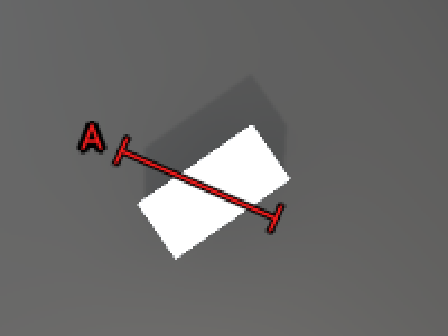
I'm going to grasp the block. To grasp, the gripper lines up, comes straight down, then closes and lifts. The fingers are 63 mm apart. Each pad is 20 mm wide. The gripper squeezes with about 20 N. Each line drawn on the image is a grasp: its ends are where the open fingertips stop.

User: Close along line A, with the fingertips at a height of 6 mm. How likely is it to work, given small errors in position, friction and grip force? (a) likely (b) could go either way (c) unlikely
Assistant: a
